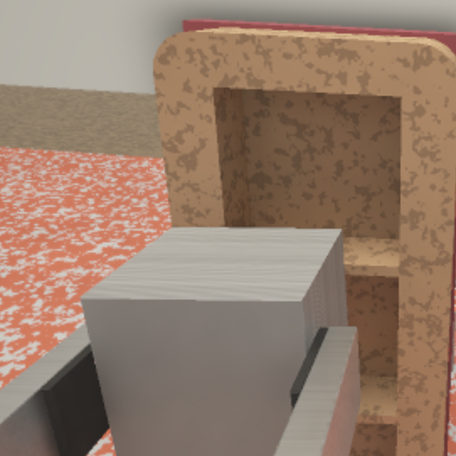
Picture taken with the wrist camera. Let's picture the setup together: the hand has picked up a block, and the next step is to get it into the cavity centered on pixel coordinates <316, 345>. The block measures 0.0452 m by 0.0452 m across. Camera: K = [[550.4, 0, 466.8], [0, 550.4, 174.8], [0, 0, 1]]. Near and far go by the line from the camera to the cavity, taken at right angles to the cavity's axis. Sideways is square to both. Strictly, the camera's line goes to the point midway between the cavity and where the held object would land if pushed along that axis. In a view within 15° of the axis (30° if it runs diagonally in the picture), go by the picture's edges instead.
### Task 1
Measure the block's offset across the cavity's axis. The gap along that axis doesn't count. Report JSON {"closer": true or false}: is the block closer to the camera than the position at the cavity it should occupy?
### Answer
{"closer": true}

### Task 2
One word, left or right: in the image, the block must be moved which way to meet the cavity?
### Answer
right

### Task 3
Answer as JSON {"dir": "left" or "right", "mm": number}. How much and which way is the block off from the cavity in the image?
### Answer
{"dir": "left", "mm": 19.0}

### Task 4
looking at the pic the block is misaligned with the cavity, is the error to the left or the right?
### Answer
to the left

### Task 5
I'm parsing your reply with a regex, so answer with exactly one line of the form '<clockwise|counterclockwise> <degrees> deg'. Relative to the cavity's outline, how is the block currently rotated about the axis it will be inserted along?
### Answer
counterclockwise 2.3 deg
